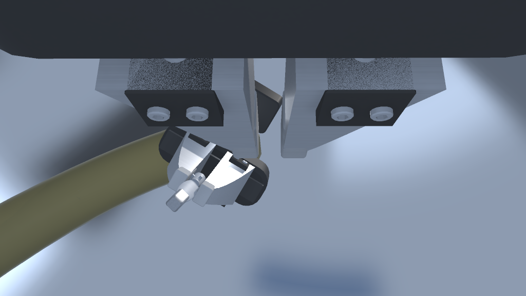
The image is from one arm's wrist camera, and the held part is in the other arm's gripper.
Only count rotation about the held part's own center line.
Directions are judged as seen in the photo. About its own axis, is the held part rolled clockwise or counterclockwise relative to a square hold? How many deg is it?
14 degrees clockwise

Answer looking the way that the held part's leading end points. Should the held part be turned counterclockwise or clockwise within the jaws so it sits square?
Clockwise

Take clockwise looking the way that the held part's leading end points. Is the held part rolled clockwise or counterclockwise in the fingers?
Counterclockwise

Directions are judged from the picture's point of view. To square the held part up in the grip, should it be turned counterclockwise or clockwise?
Counterclockwise
